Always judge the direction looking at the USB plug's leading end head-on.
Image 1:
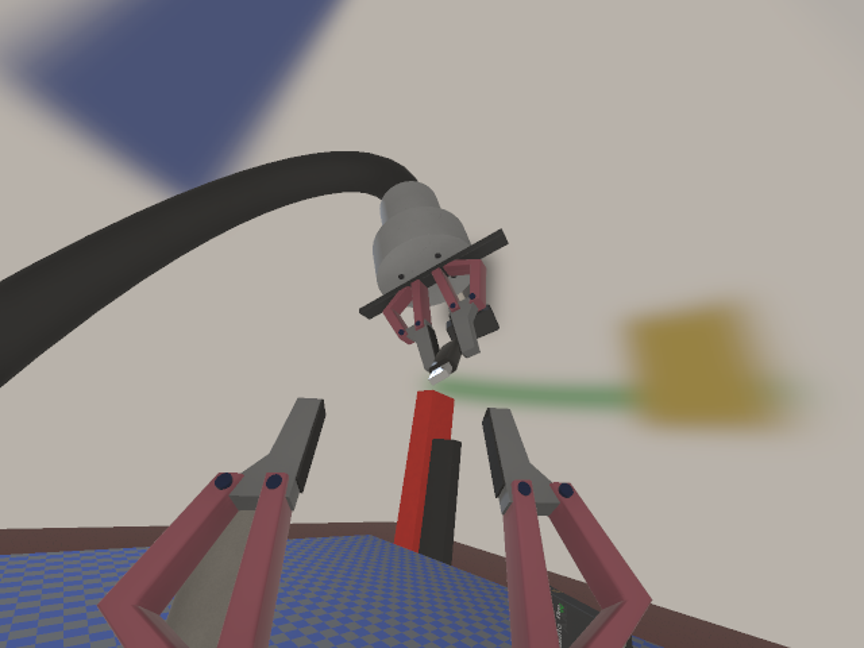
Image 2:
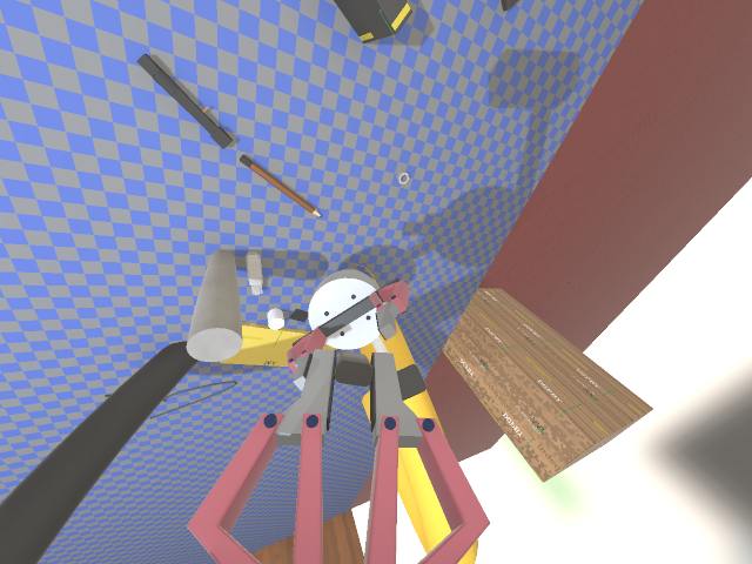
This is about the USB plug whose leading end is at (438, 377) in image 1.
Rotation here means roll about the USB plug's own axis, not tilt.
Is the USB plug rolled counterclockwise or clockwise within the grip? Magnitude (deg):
6.0° counterclockwise
